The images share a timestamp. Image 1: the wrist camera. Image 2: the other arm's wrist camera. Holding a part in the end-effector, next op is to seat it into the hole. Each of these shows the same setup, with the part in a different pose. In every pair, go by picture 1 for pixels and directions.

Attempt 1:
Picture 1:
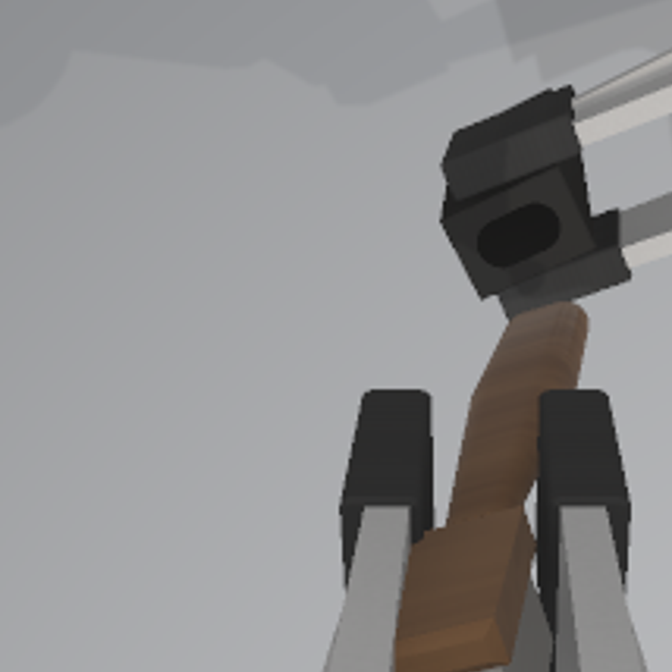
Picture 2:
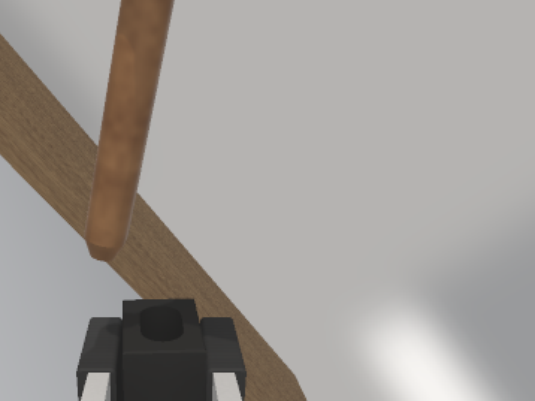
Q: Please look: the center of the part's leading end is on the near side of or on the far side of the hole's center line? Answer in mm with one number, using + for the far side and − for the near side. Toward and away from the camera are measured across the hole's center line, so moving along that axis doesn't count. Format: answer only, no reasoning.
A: +10

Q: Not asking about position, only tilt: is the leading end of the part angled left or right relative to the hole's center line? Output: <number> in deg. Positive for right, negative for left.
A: +5

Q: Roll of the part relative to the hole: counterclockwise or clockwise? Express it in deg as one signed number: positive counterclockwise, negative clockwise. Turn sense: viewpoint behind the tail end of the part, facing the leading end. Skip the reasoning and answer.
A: -7
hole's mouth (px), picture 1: (518, 235)
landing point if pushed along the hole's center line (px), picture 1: (546, 290)

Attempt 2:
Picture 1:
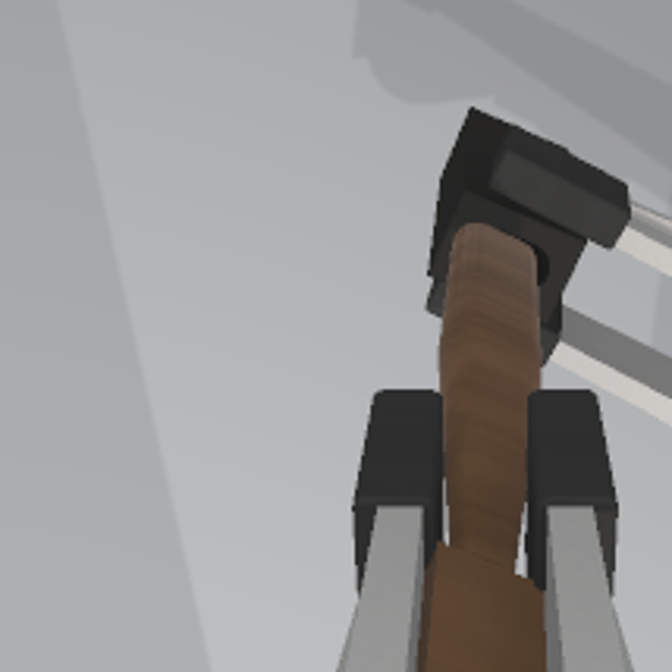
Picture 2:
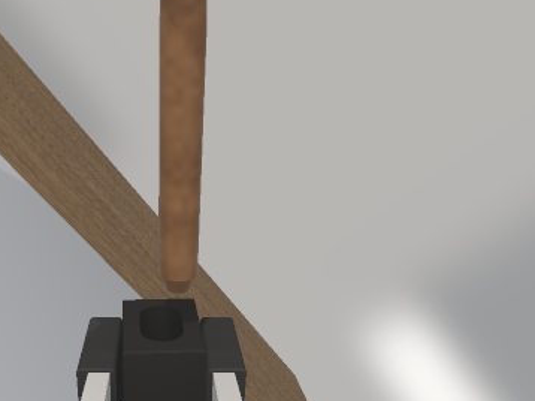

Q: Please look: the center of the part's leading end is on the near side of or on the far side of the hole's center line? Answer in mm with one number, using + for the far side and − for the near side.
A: -5

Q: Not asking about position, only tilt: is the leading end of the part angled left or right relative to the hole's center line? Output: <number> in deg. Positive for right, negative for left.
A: +1

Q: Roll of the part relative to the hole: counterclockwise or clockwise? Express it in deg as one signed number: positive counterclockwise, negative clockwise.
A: -2
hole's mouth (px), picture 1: (506, 260)
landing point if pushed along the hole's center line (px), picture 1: (494, 233)

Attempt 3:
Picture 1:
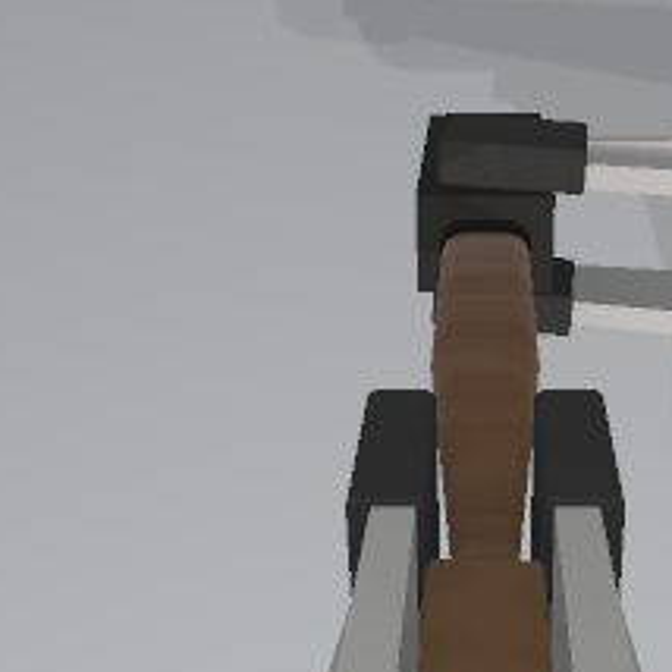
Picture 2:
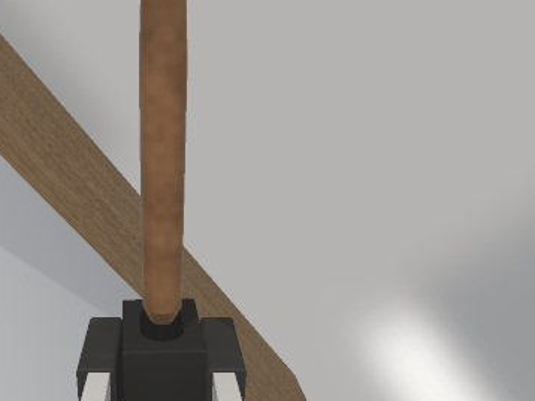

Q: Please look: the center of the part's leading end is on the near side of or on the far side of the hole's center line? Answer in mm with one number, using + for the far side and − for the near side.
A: 0

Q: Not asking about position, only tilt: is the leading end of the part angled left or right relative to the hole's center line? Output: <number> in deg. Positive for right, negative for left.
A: 0

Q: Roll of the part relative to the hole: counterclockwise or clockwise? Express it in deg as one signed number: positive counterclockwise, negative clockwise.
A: 0
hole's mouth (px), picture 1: (485, 245)
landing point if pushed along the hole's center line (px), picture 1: (485, 245)
